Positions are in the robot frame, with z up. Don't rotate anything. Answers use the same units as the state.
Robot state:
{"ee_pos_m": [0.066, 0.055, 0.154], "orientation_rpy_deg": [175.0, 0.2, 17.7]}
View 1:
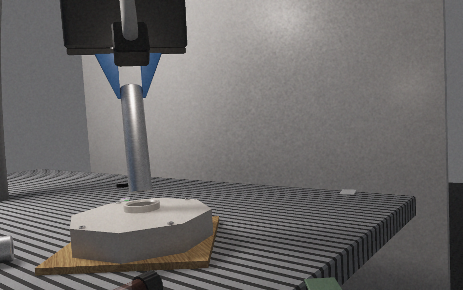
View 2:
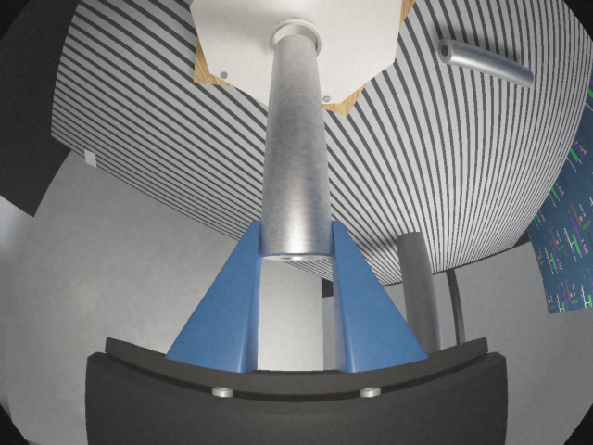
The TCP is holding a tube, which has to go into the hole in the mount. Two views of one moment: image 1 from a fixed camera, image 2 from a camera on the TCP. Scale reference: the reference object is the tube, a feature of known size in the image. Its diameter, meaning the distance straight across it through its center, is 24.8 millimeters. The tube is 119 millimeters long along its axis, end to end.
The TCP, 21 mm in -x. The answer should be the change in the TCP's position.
[-0.021, 0.000, 0.000]
